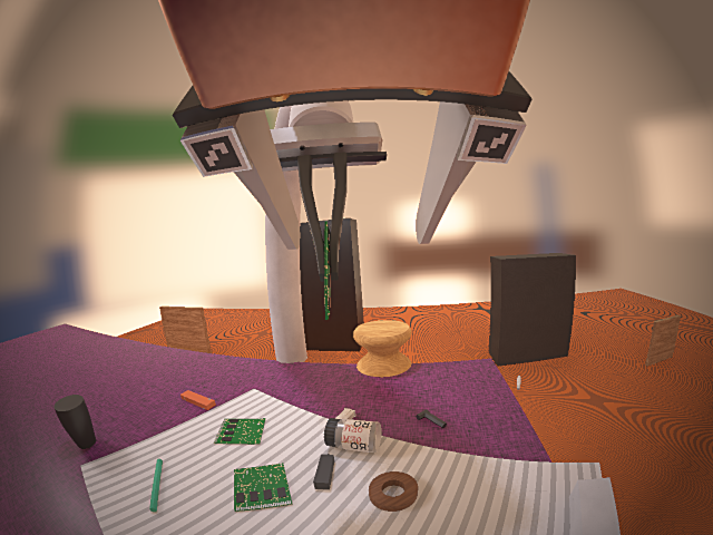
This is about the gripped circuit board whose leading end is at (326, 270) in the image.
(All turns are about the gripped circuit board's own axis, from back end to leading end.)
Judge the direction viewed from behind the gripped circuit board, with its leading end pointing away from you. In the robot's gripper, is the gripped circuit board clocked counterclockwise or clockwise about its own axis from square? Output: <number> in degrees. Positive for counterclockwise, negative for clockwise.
4

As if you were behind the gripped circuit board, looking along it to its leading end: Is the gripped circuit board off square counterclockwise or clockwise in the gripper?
Counterclockwise

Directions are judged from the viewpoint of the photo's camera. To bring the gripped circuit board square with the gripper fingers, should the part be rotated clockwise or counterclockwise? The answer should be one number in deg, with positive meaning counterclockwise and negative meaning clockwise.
4
